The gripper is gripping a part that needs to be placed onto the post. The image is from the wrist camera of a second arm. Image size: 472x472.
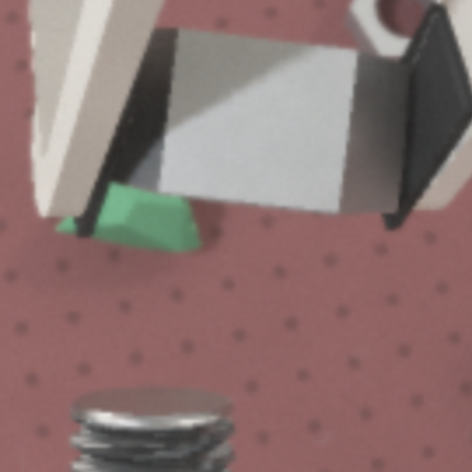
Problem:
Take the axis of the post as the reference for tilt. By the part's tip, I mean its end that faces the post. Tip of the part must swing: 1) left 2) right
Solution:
2
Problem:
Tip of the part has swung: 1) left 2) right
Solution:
1
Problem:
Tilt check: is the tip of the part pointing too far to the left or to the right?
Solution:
left
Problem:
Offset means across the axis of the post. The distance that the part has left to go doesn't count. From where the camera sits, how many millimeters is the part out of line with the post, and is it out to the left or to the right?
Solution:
9.7 mm, to the right
